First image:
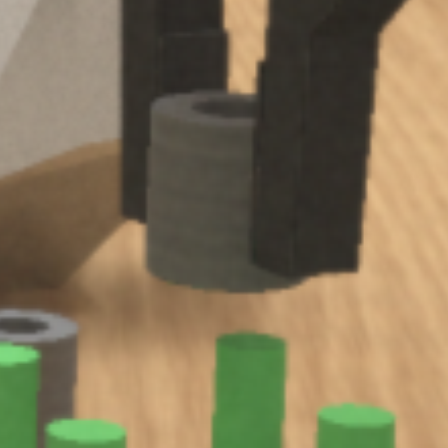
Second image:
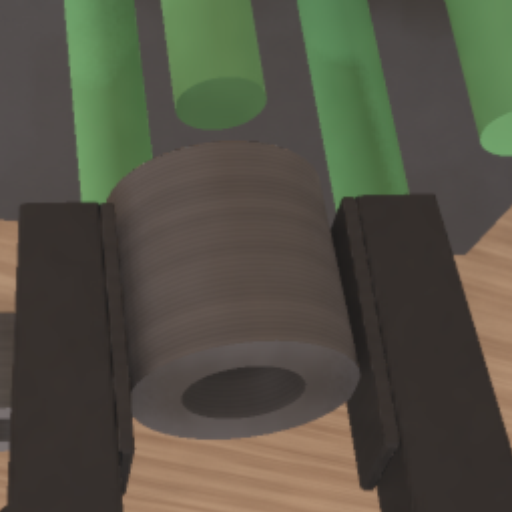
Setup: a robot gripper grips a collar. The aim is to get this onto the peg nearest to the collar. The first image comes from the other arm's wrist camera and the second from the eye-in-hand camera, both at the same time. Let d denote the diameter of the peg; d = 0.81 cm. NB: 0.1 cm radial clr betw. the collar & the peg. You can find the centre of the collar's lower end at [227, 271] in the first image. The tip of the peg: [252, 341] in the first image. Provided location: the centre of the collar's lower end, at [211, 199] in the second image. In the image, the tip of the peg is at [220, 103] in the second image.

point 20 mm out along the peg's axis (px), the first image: [260, 170]
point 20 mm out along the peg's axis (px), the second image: [249, 300]
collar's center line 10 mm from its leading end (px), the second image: [227, 298]
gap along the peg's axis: 8.2 mm
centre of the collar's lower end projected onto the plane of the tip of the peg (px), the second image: [200, 122]
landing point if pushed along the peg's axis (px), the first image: [223, 340]
